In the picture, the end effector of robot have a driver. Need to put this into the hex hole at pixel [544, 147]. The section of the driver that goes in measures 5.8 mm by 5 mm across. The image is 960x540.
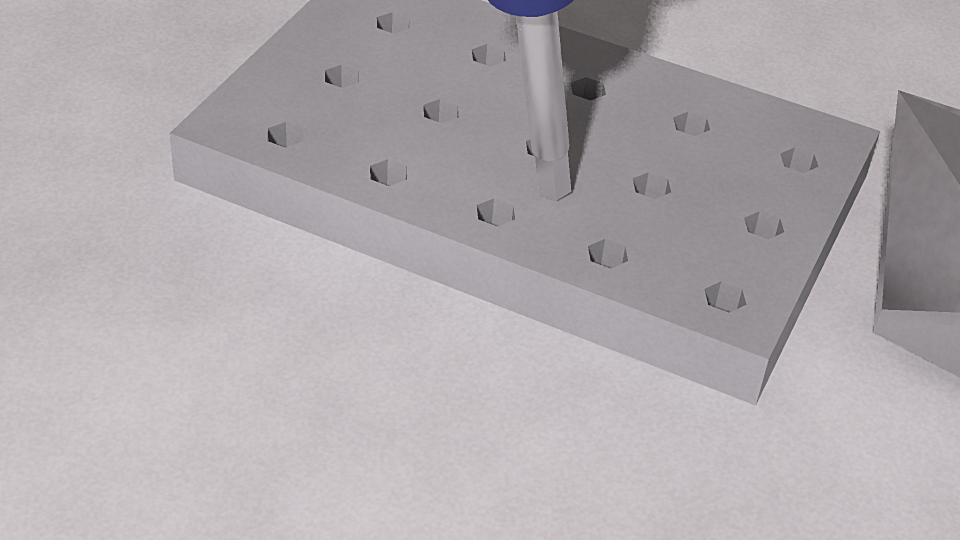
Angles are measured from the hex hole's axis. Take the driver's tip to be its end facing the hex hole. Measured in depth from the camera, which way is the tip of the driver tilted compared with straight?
Away from the camera
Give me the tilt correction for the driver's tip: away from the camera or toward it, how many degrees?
Toward the camera, 11°
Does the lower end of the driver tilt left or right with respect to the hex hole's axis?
right
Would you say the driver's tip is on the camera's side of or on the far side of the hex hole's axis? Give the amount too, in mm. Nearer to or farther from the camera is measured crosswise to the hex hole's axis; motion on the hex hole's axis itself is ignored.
camera's side, 10.7 mm
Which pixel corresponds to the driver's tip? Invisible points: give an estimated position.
(554, 187)
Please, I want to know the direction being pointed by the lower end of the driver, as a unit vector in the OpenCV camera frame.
[0.10, 0.59, 0.80]
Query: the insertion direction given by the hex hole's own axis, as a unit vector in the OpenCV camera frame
[-0.06, 0.72, 0.69]
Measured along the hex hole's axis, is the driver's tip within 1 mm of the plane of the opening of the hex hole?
yes
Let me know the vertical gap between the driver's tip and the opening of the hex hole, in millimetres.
0.7 mm
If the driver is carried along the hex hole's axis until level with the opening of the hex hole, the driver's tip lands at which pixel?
(554, 191)
